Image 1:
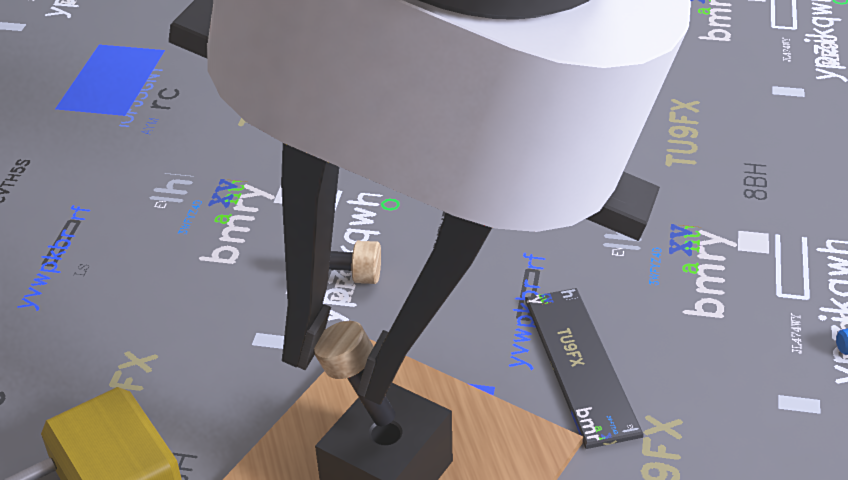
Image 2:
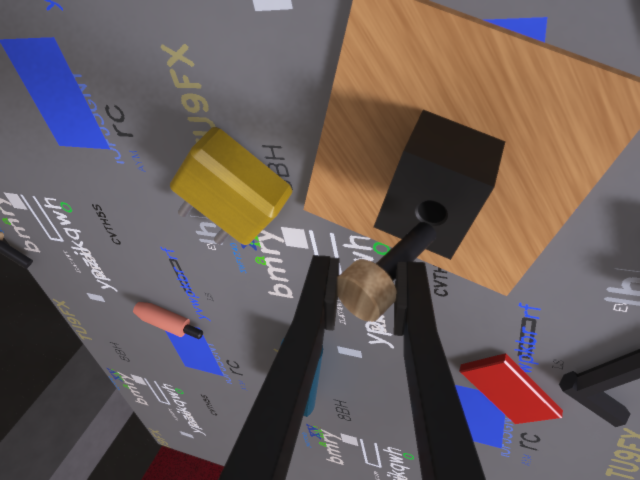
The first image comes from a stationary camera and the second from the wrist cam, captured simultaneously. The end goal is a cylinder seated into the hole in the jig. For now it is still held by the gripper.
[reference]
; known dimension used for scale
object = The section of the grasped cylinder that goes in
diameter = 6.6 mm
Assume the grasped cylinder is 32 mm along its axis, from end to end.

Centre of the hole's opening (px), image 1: (385, 432)
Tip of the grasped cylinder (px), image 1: (384, 417)
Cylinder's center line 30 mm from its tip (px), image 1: (339, 343)
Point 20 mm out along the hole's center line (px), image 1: (382, 385)
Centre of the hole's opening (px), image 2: (431, 213)
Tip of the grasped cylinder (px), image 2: (426, 231)
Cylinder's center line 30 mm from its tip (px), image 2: (359, 296)
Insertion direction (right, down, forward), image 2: [0.36, -0.65, 0.66]
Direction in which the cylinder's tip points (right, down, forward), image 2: [0.67, -0.56, 0.48]
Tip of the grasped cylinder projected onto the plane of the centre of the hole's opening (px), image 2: (432, 215)
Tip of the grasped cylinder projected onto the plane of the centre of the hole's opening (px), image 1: (386, 434)
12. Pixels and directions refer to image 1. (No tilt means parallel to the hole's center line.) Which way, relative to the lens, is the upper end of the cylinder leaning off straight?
Away from the lens
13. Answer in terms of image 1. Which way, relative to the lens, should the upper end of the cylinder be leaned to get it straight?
Toward the lens
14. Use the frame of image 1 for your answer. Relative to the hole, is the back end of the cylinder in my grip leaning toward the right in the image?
No
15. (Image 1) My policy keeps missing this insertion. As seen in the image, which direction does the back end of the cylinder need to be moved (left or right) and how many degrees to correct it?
Right, 20 degrees
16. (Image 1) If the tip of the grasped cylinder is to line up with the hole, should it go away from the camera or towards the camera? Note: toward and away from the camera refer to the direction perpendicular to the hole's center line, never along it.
Away
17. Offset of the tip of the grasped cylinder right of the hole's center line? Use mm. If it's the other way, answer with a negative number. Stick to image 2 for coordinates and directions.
0
